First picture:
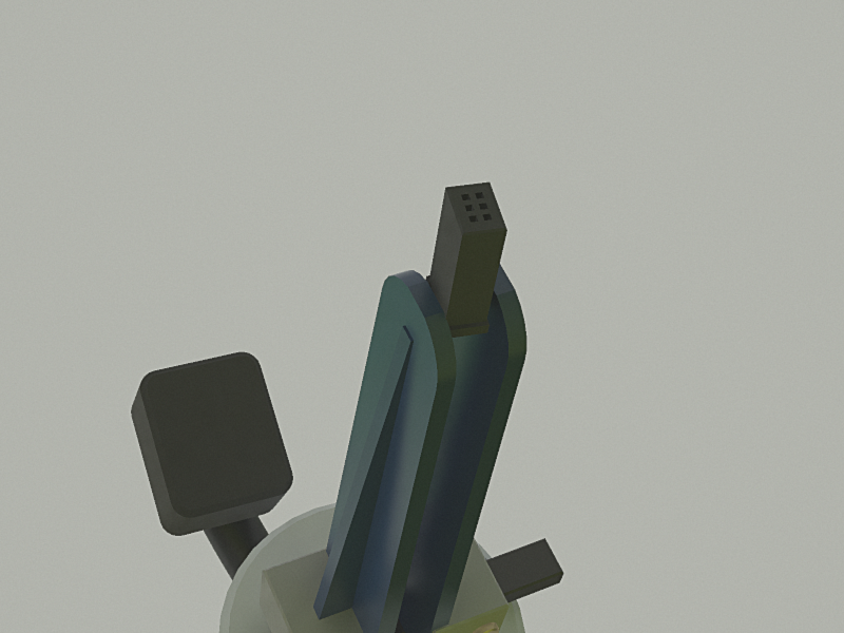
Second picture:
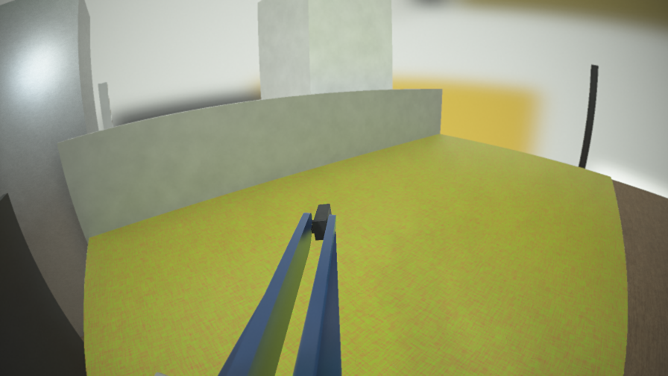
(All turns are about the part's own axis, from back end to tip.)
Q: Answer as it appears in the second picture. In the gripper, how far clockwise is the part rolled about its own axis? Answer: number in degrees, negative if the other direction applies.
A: -11
